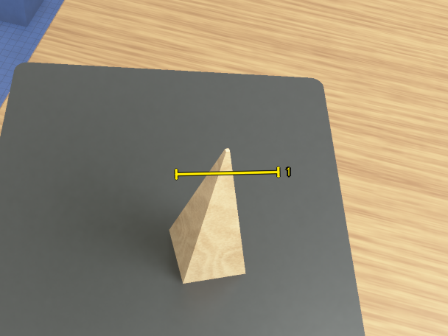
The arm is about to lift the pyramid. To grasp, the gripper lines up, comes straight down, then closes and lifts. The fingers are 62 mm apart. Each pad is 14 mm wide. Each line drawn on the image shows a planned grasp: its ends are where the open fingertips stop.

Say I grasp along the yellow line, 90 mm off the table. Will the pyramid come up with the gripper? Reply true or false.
true
